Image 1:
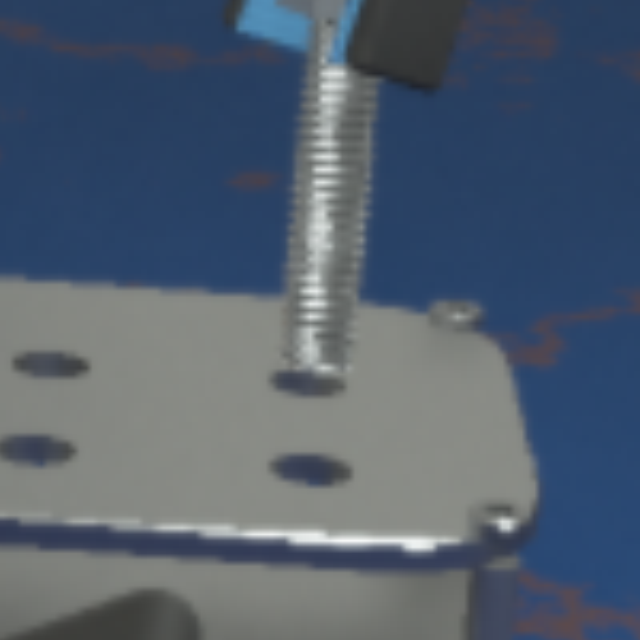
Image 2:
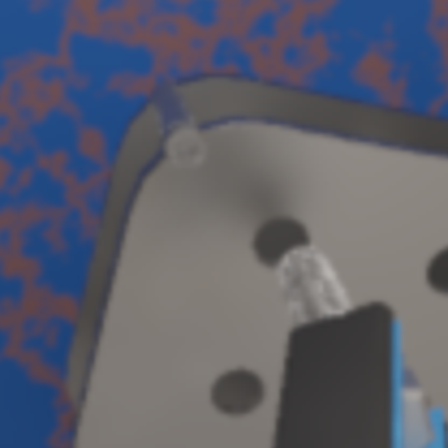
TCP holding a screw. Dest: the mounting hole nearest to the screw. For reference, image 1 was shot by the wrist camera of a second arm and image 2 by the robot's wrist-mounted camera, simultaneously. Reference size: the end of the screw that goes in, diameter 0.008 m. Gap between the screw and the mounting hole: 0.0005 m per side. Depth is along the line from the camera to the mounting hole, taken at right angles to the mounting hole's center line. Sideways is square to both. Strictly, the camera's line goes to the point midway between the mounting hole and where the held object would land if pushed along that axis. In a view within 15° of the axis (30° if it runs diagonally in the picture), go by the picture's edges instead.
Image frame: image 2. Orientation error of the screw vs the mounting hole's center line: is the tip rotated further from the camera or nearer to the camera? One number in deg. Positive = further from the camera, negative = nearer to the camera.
-1
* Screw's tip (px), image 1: (315,362)
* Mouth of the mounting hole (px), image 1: (311,469)
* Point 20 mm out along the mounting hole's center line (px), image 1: (325,286)
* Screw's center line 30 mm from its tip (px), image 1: (341,77)
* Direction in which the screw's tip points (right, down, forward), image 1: [-0.08, 0.98, 0.17]
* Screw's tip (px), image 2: (303,270)
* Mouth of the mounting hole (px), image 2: (281,243)
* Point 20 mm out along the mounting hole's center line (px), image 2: (310,300)
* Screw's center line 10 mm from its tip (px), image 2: (317,303)
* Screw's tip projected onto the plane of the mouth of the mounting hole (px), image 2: (286,238)
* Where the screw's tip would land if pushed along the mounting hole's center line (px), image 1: (306,472)
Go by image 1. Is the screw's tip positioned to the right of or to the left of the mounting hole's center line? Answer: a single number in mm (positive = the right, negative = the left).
-0.4
